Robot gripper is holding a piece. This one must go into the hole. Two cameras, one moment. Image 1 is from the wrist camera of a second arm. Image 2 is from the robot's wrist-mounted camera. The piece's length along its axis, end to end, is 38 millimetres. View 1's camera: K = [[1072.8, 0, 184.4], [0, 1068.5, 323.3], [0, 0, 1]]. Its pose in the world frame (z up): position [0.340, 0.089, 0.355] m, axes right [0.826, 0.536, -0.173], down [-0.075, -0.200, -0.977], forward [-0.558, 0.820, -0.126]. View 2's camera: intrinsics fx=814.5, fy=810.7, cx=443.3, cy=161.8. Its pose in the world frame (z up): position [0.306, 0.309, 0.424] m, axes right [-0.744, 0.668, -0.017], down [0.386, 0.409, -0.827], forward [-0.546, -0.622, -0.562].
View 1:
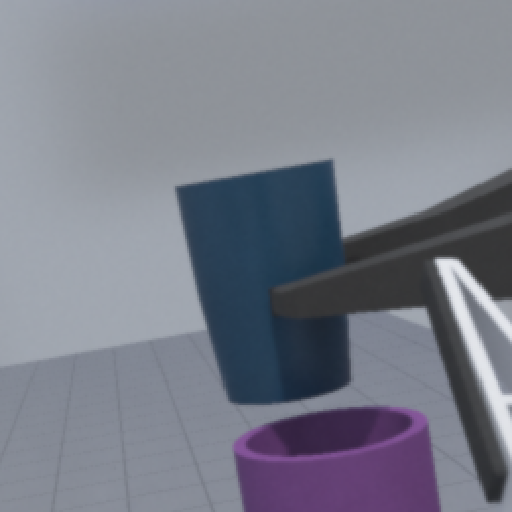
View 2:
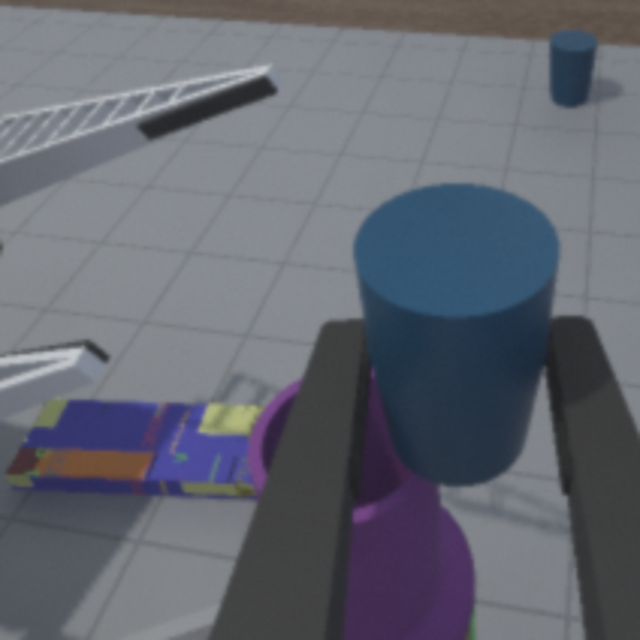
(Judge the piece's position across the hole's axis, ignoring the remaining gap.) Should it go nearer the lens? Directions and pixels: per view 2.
No
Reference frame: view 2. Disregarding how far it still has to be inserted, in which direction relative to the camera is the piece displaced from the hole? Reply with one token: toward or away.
toward
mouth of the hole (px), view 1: (328, 431)
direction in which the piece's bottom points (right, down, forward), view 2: [0.02, 0.83, 0.56]
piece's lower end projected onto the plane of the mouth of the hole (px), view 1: (293, 411)
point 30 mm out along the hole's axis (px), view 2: (325, 303)
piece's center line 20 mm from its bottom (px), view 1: (270, 275)
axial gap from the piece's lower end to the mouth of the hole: 4 mm
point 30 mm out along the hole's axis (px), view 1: (297, 242)
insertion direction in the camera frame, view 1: [0.17, 0.98, 0.13]
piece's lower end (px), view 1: (289, 388)
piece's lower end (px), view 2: (458, 426)
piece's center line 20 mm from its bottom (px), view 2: (457, 336)
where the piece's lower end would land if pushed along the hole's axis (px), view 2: (458, 442)
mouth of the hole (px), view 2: (343, 437)
